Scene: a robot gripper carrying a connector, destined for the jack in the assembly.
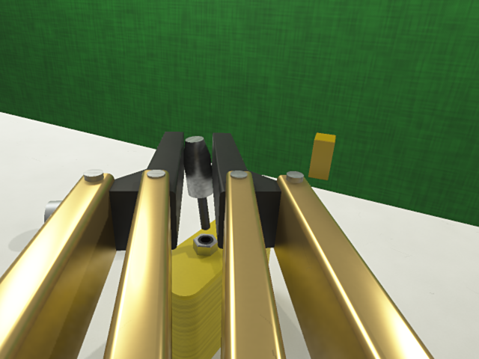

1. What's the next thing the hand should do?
Tilt the connector's tail end 7.0° to the right, pivoting on its lower end. Move the connector 4.1 mm nearer to the camera. Then guide it straight in.
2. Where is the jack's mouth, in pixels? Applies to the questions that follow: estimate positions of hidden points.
(205, 239)
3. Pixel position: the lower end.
(205, 228)
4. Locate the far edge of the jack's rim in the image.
(205, 236)
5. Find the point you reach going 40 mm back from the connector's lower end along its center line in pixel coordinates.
(194, 140)
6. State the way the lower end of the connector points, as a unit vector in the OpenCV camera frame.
[0.06, 0.90, 0.44]
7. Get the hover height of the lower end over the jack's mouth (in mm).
2.9 mm
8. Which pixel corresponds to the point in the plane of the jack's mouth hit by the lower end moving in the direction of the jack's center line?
(205, 234)
